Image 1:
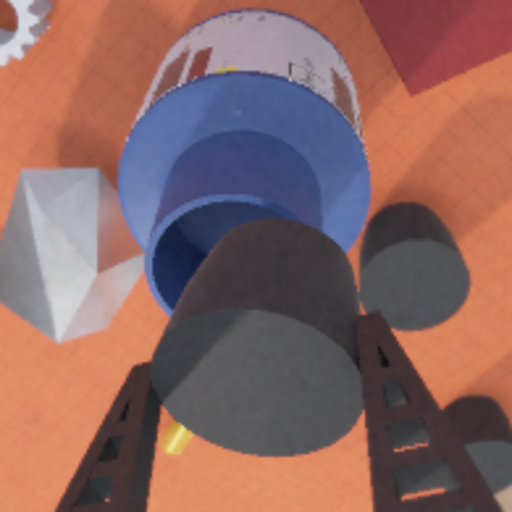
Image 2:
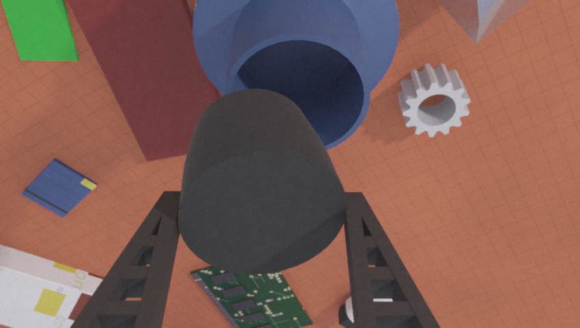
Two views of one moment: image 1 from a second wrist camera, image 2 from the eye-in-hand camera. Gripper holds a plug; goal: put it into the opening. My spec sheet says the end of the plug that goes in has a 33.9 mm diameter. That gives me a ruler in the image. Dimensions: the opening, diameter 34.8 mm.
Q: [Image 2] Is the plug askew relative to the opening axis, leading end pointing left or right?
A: left
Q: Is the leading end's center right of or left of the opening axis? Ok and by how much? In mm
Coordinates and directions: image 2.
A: left, 11 mm
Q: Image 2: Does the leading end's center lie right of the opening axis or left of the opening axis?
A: left
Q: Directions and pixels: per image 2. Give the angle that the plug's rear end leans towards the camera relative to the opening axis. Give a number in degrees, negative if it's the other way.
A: 2
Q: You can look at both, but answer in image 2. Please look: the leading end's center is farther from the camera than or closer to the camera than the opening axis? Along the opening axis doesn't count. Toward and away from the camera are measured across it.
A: farther
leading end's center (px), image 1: (280, 279)
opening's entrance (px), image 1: (234, 272)
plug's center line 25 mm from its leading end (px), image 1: (259, 373)
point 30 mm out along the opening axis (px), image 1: (223, 370)
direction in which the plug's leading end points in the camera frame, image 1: [0.13, -0.65, 0.74]
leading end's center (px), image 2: (251, 137)
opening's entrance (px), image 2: (297, 99)
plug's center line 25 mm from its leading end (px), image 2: (262, 205)
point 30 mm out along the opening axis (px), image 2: (299, 175)
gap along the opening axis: 12 mm
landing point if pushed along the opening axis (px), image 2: (253, 110)
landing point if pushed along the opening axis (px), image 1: (281, 246)
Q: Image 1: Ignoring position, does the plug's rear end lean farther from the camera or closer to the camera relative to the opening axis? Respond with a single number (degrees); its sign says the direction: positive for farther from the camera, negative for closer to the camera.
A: 4
